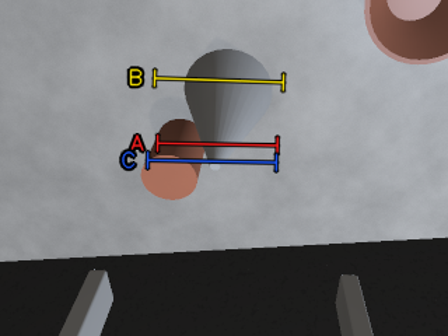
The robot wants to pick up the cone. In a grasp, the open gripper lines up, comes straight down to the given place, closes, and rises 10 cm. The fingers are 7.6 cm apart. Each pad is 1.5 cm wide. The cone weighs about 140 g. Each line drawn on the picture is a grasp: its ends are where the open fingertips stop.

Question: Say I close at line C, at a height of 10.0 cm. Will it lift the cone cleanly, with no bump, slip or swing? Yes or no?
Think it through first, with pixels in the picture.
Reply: Open fingertips: [147, 160] and [276, 162]
Way in: clear.
The fingers overlap it by 0.4 cm from their tips.
Width at the pads: 0.7 cm
Once gripped, the pads press on it about 20° from head-on.
Weight: about 140 g
Center of mass: [225, 107], 0.0 cm horizontally from the middle of where it's gripped
The pads can hold that.
Answer: Yes
